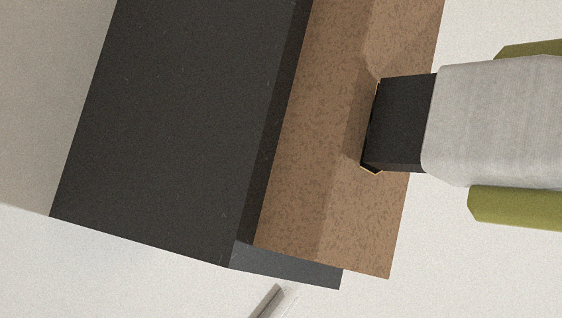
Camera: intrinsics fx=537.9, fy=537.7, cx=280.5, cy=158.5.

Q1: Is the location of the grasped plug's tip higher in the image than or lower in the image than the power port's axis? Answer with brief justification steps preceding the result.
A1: Leading end at (386, 128), power port at (381, 131)
Gap along the axis ≈ 3.0 mm
Pushed straight in, it lands at (374, 127)
Its miss has a component of 4.0 px up in the image
Scale that way ≈ 4.36 px/mm
Offset = 4.0 / 4.36 = 0.9 mm
=> Higher

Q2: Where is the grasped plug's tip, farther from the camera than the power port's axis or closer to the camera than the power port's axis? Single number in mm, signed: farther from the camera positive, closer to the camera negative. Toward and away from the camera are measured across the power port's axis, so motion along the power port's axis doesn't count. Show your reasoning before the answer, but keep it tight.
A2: Leading end at (386, 128), power port at (381, 131)
Gap along the axis ≈ 3.0 mm
Pushed straight in, it lands at (374, 127)
Its miss has a component of 6.7 px closer to the camera
Scale that way ≈ 2.23 px/mm
Offset = 6.7 / 2.23 = 3.0 mm
=> -3.0

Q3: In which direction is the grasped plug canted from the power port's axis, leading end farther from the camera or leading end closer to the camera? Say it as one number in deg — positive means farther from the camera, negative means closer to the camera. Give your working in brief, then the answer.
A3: If it were straight, the grasped plug would be seen about 61° from end-on
It's seen about 53° from end-on
Its tail end leans 61 - 53 = 8° closer to the camera, so its leading end points farther from the camera
=> 8

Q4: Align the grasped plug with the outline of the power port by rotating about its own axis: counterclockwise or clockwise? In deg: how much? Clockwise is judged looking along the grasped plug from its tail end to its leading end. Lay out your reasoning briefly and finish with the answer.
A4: Across its leading end, its midline runs from (377, 169) to (394, 87)
Matched to the power port, that would run from (377, 169) to (394, 87)
So it's rolled about 0°
=> 0°

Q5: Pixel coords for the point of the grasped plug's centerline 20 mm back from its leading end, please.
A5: (469, 126)

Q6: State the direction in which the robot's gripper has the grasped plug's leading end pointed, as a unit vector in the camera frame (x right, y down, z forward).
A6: [-0.67, -0.03, 0.74]

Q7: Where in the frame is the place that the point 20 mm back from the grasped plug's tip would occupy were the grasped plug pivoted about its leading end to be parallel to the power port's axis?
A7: (474, 131)
